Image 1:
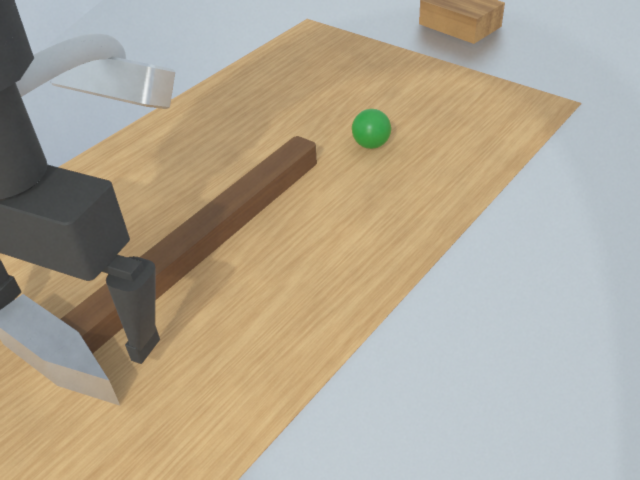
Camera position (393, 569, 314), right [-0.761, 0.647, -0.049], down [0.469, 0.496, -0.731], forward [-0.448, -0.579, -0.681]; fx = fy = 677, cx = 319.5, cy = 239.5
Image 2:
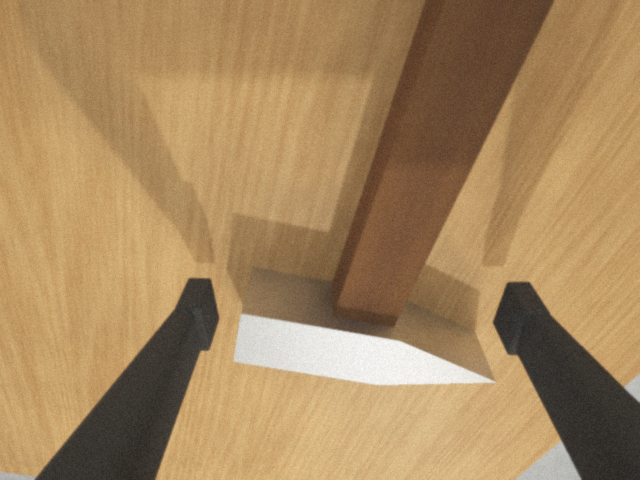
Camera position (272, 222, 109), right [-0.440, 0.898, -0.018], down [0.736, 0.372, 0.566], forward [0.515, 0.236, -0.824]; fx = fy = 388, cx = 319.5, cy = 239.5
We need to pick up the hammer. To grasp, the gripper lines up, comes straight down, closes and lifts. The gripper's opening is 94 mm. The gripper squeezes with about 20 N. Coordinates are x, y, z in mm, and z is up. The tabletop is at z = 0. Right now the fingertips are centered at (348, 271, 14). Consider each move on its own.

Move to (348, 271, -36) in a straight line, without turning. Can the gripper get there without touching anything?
No

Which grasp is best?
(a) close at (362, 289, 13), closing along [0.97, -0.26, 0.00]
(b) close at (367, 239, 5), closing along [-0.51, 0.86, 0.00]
(a)

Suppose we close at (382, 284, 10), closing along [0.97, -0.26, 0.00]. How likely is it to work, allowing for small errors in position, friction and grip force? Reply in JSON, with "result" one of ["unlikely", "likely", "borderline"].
{"result": "likely"}
